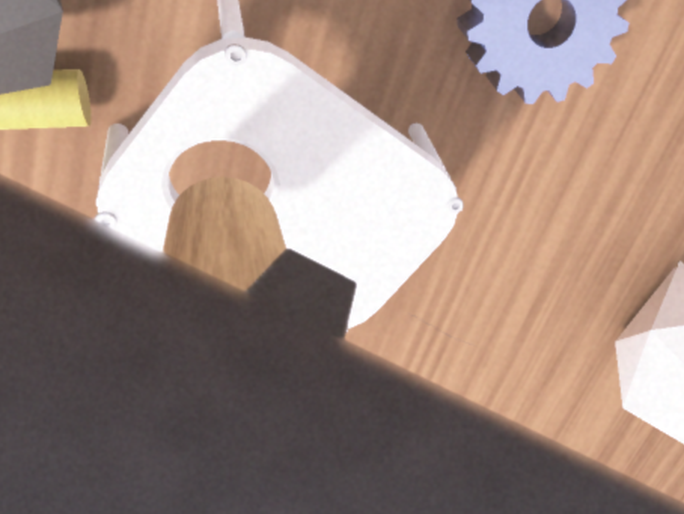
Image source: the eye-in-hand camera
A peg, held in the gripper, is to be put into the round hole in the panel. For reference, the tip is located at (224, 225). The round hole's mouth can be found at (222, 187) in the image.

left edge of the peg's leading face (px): (176, 227)
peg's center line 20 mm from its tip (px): (226, 251)
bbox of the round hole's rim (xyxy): [168, 142, 273, 228]
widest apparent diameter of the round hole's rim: 106 px
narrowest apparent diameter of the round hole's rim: 85 px
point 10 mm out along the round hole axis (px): (224, 208)
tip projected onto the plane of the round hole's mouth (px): (221, 188)
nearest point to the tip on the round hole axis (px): (225, 224)
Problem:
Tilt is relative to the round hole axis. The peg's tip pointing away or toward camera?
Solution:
away
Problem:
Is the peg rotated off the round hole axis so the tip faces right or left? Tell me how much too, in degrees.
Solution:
0°
